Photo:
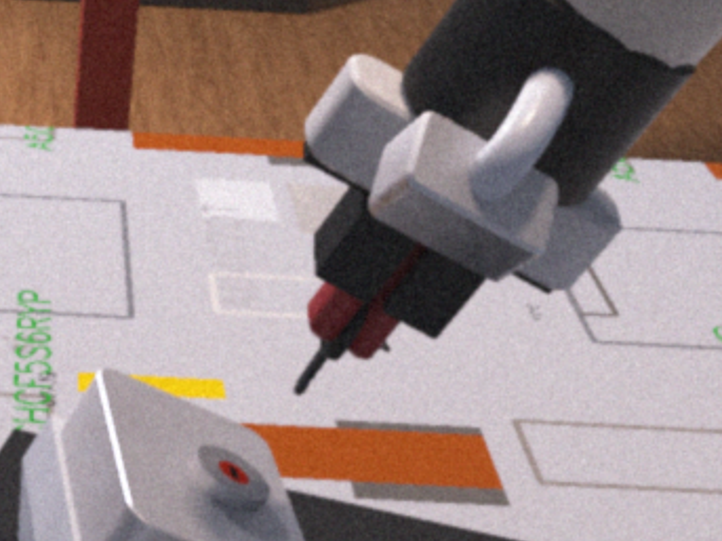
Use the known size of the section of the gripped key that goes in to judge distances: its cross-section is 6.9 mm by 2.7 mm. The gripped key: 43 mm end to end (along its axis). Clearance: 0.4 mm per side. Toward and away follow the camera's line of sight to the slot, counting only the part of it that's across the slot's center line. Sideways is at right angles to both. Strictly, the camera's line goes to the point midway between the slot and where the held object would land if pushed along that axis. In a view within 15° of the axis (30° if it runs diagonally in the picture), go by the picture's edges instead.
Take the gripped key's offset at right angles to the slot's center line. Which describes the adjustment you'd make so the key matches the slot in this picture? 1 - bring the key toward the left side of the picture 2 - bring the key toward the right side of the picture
1

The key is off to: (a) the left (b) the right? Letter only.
b

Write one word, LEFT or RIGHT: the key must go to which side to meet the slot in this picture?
LEFT

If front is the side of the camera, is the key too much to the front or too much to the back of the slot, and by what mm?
Too much to the back, 6.0 mm.

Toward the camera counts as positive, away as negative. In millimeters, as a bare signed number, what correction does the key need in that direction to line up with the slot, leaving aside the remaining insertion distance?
6.0

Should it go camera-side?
Yes.
